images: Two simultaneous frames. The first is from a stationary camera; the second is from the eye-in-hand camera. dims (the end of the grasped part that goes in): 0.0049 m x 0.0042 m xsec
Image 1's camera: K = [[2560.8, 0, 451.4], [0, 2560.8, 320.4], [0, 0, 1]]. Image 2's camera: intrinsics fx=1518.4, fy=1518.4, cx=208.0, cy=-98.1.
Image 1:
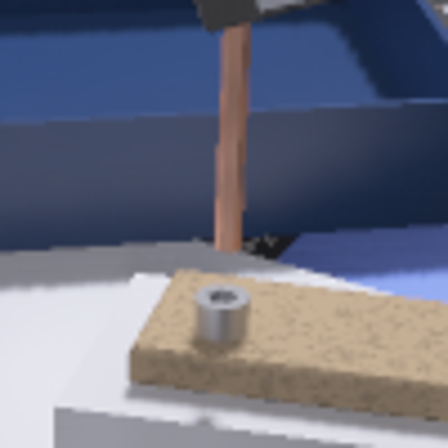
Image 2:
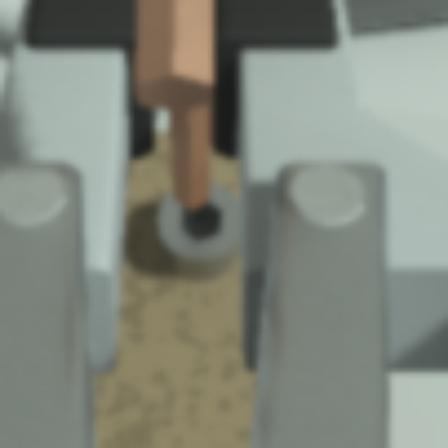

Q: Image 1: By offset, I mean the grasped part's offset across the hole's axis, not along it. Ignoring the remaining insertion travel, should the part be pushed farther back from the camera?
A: Yes.
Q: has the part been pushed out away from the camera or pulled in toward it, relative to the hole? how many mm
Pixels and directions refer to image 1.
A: pulled in toward the camera, 1 mm
